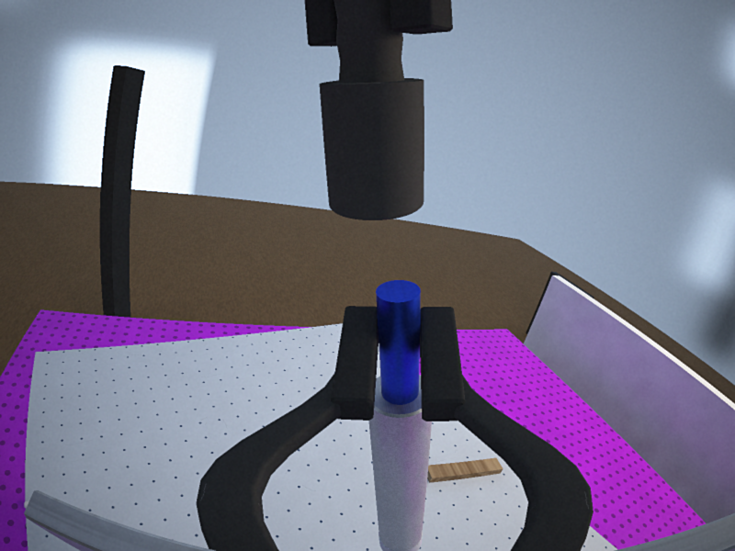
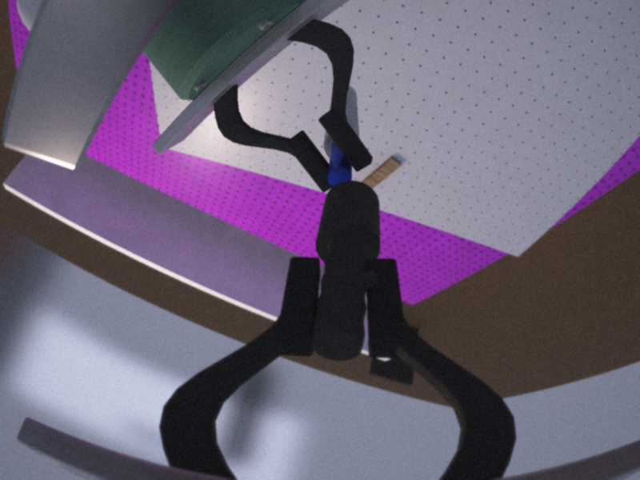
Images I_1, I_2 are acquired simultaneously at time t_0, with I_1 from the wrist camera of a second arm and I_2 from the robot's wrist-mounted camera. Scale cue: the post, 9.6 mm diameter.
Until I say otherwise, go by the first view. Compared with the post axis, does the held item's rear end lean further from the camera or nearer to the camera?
Nearer

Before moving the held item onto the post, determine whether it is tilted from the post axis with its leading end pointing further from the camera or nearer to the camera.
Further

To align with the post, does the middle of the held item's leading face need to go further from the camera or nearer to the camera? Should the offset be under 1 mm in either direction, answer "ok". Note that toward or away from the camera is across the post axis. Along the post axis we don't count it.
Nearer

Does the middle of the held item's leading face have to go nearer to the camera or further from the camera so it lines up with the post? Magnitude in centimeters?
0.3 cm nearer

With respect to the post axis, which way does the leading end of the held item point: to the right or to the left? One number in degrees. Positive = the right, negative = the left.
-1

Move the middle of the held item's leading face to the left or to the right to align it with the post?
Right

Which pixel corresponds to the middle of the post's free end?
[398, 290]

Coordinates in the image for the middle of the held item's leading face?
[376, 202]

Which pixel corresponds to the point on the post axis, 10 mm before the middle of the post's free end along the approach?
[396, 248]

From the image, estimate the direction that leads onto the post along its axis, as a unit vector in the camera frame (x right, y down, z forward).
[0.06, 0.88, 0.46]

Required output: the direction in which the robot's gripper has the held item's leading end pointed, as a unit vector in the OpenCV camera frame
[0.04, 0.86, 0.51]

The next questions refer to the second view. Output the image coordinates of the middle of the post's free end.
[339, 178]

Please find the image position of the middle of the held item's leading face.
[352, 204]

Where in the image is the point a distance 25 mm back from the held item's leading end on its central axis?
[347, 248]

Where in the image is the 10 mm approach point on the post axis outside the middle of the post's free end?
[338, 191]

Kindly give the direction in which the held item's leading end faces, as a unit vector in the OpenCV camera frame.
[0.12, -0.60, 0.79]

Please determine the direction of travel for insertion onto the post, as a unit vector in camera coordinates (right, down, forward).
[0.08, -0.63, 0.78]

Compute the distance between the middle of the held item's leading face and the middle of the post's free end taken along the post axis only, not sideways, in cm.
1.9

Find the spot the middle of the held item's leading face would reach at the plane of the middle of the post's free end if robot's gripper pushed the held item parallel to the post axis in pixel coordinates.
[352, 178]

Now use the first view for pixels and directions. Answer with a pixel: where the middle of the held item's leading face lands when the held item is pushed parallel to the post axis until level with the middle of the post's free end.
[380, 284]
